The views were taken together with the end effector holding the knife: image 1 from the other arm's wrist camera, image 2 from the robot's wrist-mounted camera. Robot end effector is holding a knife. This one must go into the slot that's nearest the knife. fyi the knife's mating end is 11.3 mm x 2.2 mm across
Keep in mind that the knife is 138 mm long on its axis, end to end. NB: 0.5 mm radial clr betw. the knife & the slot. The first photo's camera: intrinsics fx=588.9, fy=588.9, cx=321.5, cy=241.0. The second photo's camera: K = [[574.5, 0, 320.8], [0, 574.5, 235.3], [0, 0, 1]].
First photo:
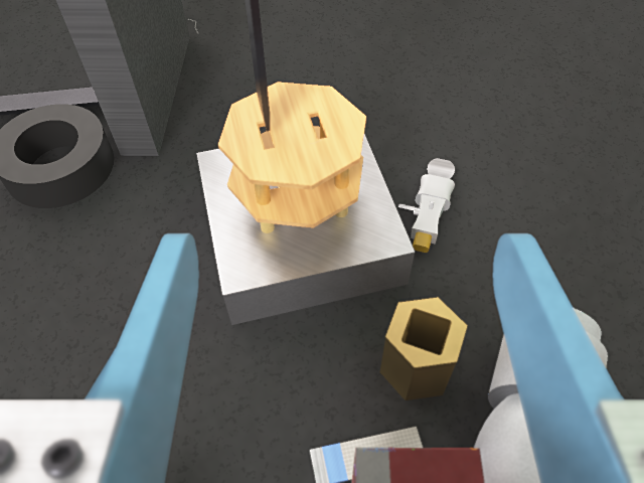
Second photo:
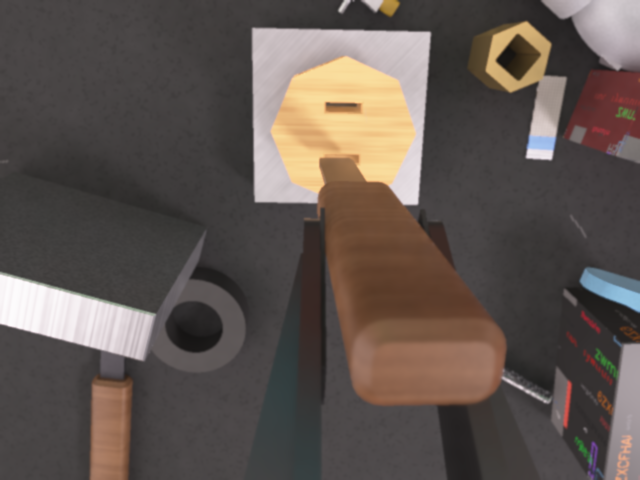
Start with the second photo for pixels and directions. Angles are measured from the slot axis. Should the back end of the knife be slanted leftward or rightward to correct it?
It should be slanted leftward.
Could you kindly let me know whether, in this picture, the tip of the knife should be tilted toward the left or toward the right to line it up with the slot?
The tip should be tilted toward the right.
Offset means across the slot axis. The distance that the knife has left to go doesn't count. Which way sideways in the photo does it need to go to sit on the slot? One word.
right
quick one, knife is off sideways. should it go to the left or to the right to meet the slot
to the right
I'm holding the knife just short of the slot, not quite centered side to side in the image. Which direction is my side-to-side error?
Leftward.
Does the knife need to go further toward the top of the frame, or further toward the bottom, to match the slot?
Further toward the bottom
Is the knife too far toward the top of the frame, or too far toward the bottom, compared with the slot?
Too far toward the top
